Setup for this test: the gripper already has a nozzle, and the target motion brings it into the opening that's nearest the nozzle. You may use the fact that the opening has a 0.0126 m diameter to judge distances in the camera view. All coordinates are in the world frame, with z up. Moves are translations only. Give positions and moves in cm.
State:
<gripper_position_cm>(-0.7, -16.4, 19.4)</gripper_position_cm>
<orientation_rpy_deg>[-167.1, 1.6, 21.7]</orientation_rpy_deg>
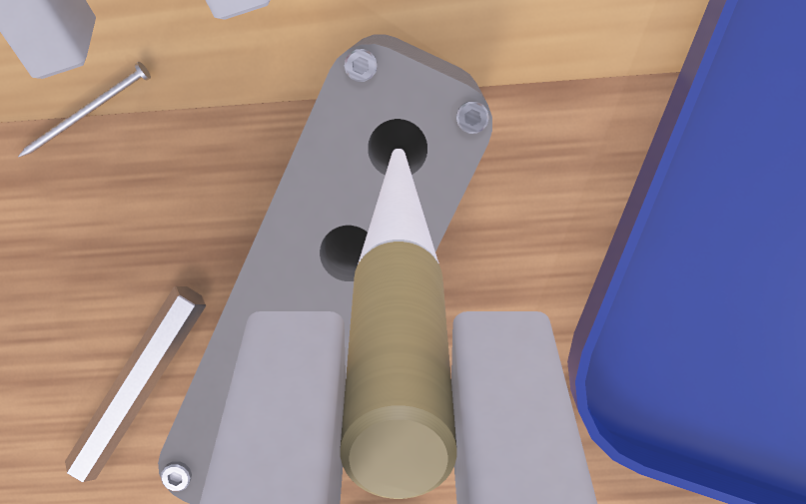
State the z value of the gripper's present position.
19.4
